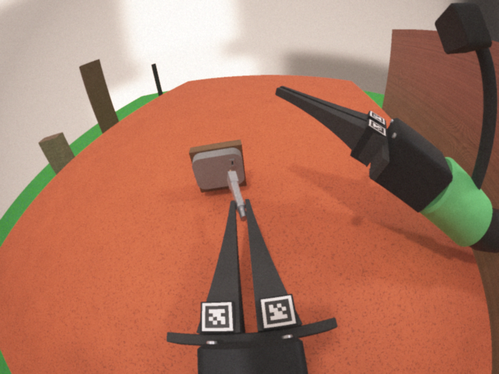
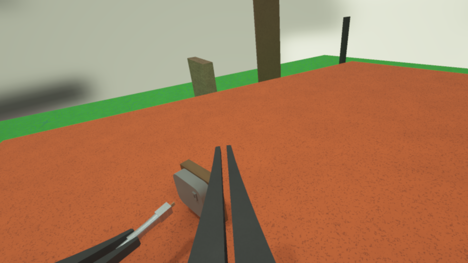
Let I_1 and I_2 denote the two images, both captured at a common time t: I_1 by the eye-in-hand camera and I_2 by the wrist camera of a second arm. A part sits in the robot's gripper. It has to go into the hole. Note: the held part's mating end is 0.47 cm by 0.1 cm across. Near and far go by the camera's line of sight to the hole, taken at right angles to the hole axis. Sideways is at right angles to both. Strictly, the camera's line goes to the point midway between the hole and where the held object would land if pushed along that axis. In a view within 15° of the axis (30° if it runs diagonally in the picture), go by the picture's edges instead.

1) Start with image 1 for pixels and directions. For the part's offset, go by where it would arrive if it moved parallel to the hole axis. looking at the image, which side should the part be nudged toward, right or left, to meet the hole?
right

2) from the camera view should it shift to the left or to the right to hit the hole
to the right

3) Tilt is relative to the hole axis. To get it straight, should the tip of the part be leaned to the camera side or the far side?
Lean it 3.7° to the far side.

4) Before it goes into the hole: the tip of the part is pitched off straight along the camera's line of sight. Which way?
Toward the lens

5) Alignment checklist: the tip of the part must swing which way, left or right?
right

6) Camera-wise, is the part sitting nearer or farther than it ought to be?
nearer

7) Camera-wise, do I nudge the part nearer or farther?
farther
